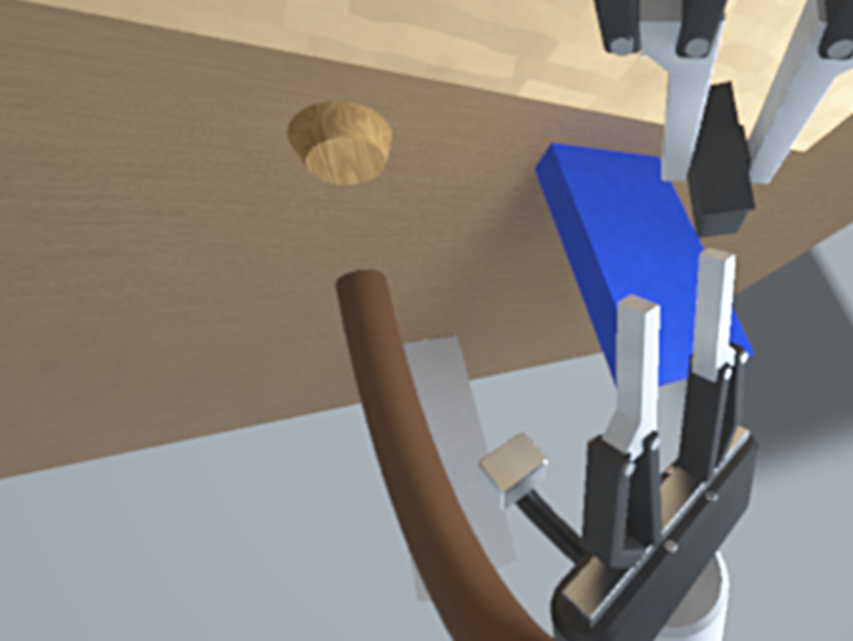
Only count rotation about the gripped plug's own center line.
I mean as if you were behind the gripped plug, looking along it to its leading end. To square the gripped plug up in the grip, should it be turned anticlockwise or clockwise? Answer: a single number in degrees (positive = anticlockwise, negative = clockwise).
-10
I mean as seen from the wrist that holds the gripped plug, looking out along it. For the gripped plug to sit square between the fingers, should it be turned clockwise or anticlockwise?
clockwise
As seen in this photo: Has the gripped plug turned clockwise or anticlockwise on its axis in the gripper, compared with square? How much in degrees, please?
anticlockwise, 10°
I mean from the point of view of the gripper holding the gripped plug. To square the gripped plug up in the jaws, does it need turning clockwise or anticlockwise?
clockwise
